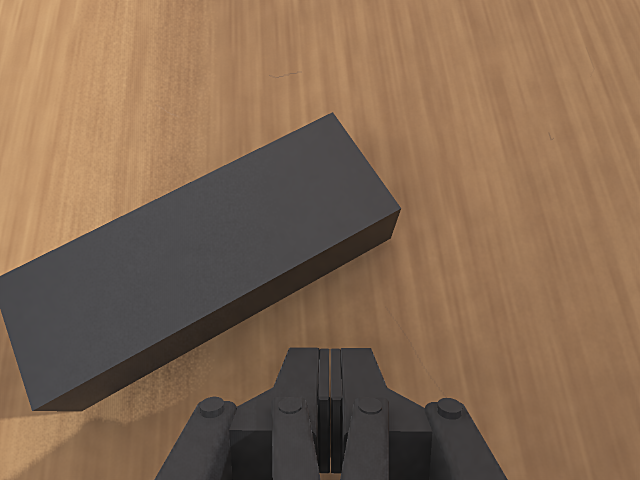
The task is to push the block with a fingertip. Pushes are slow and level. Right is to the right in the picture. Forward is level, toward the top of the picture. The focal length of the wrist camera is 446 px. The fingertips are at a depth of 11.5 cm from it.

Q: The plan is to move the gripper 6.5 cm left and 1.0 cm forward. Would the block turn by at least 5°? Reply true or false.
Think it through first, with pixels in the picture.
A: The push goes from (330, 381) to (88, 342).
In the picture, it goes mostly left.
The center of mass is at (211, 257).
The push's line passes below the center of mass.
Pushing left, below the center of mass, turns it clockwise.
Answer: true
